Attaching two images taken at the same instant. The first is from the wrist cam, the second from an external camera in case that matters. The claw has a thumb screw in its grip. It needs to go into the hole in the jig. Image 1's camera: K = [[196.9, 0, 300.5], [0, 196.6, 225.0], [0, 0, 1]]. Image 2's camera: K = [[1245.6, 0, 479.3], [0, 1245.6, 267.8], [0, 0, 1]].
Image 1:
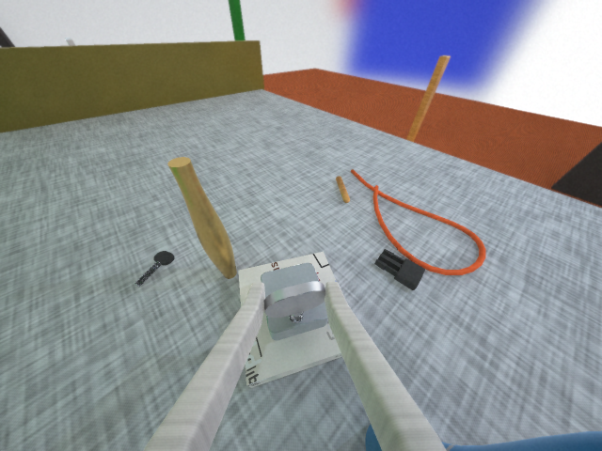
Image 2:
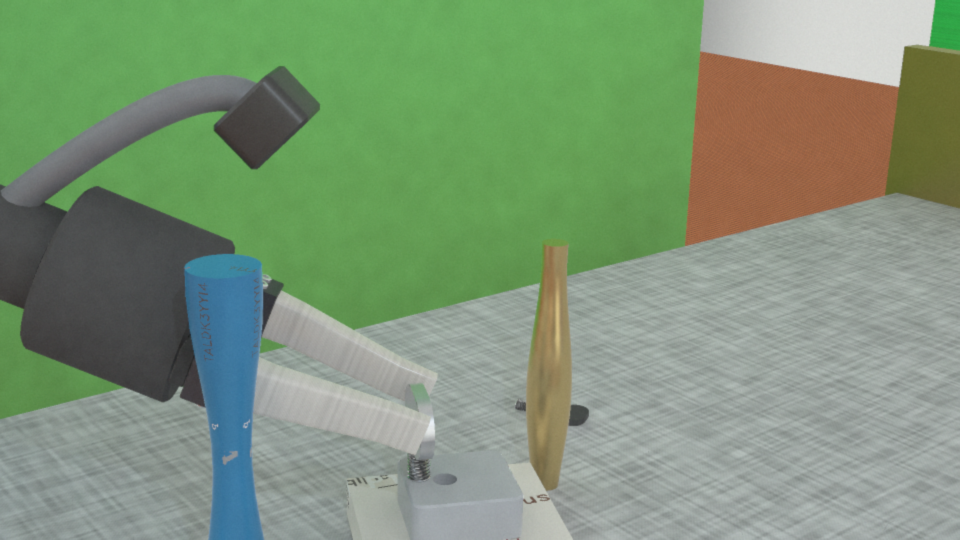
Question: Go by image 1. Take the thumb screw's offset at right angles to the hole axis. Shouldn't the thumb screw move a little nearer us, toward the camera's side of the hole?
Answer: No
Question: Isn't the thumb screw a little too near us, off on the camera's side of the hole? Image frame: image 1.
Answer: Yes
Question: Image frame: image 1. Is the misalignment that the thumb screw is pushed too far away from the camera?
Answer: No
